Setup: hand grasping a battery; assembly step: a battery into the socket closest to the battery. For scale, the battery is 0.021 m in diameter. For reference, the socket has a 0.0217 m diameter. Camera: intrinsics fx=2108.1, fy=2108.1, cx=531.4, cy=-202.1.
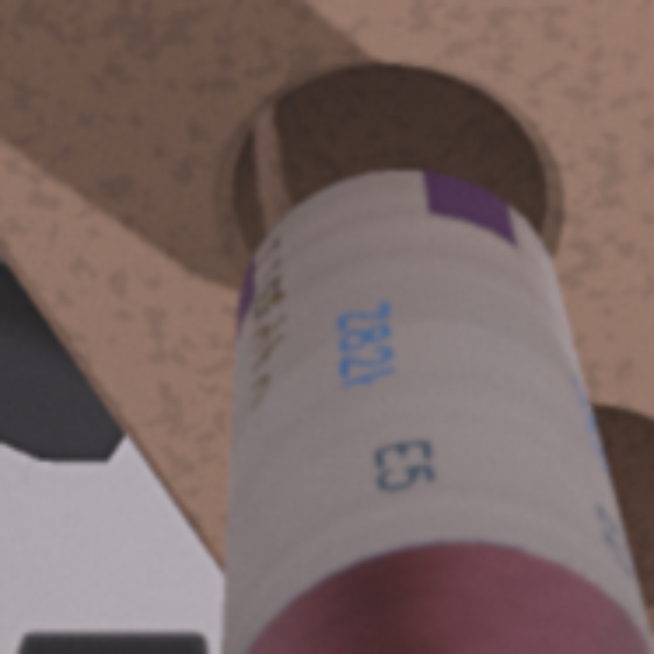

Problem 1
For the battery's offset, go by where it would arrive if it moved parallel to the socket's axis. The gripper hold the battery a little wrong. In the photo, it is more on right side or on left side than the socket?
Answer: Right side

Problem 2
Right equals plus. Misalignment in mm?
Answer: 1.3 mm

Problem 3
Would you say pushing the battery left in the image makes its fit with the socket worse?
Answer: No

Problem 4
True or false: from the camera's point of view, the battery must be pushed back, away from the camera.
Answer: False

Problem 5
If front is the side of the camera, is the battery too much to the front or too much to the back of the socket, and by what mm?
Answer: Too much to the back, 1.9 mm.

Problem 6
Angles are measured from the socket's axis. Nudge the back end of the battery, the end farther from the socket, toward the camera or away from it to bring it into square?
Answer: Away from it

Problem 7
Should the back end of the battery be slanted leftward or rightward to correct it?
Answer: It should be slanted leftward.

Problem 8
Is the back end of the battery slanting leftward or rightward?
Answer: It slants rightward.

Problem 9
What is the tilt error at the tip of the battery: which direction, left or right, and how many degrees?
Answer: Left, 5°
